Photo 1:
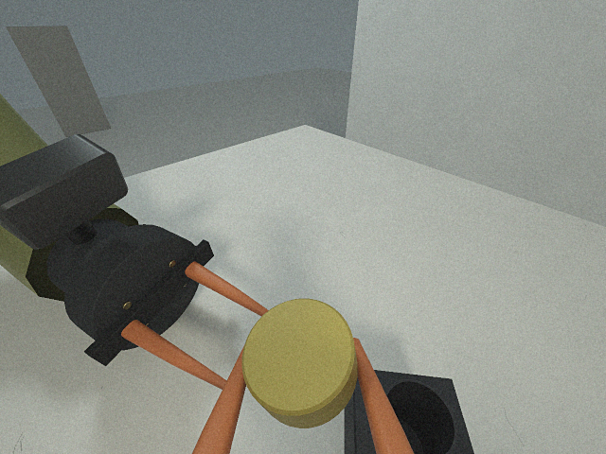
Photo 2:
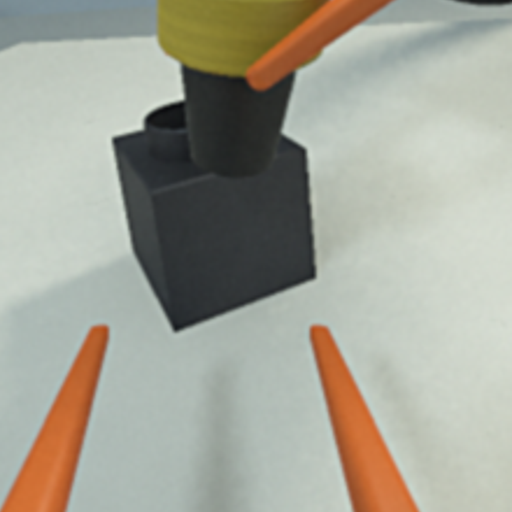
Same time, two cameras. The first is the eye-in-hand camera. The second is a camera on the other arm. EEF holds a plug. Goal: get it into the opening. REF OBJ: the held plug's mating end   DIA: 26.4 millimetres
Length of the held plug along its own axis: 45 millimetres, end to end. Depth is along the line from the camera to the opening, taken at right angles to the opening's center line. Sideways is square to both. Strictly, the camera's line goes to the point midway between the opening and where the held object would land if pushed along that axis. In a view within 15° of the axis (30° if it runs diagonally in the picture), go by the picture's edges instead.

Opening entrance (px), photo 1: x=418, y=416
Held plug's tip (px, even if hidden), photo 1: x=318, y=392
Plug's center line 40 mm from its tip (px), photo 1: x=299, y=353
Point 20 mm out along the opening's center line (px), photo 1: x=433, y=397
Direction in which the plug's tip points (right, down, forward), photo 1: [0.20, 0.73, 0.66]
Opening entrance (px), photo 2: x=189, y=113
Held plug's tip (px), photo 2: x=232, y=153
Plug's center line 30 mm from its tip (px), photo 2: x=240, y=39
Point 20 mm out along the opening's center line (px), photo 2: x=180, y=52
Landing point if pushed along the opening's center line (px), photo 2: x=233, y=162
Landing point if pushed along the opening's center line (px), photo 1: x=318, y=394
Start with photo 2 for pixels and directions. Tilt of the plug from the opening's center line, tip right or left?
Left
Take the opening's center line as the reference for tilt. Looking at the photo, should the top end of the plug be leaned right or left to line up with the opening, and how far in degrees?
Left, 9°
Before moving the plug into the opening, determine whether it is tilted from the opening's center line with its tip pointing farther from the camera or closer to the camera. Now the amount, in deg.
Farther, 9°
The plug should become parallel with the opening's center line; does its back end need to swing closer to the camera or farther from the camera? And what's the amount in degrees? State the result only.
Farther, 9°
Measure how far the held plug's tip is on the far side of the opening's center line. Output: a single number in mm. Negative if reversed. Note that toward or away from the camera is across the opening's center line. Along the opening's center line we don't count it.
-40.4
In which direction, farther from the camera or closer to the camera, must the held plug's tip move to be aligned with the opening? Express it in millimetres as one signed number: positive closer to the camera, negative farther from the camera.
-40.4
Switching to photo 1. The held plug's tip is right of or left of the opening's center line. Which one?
Left
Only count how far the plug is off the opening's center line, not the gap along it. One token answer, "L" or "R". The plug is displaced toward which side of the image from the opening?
L
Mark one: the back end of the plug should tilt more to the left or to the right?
right
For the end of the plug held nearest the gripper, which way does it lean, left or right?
left
